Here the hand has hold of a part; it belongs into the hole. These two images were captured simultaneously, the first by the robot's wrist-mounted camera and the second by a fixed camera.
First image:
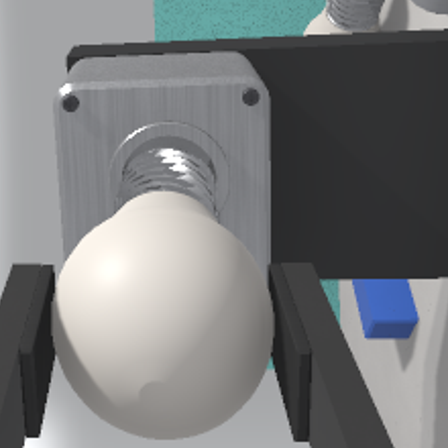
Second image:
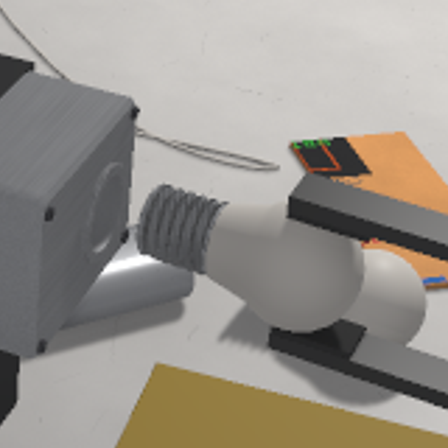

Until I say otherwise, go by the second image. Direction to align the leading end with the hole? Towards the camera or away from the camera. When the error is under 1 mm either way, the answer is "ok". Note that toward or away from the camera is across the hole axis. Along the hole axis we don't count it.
towards

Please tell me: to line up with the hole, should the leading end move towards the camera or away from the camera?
towards

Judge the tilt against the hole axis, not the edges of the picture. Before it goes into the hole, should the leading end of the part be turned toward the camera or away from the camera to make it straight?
toward

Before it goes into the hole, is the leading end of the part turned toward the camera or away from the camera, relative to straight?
away
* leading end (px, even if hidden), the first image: [167, 190]
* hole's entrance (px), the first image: [169, 181]
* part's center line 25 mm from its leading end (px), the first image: [164, 239]
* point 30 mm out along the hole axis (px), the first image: [171, 224]
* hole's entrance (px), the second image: [107, 213]
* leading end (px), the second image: [152, 219]
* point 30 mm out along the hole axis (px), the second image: [190, 237]
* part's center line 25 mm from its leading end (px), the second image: [219, 240]
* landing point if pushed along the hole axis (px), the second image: [111, 207]
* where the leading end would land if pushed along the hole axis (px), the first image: [166, 170]
